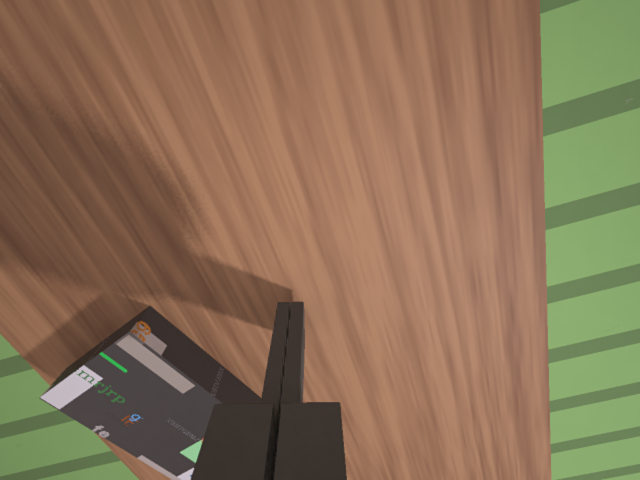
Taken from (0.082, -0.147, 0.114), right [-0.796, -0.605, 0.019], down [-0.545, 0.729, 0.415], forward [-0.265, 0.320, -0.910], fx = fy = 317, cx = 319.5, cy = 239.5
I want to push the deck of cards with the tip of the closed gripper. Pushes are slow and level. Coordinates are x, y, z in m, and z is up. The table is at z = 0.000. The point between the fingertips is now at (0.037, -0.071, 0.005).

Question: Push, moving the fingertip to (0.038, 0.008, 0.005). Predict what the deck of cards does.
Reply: It slides, and turns clockwise by about 40° (seen from above).

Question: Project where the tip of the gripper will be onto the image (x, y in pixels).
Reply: (199, 420)

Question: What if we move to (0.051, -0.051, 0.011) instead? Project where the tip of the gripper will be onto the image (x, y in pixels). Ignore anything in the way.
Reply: (236, 345)
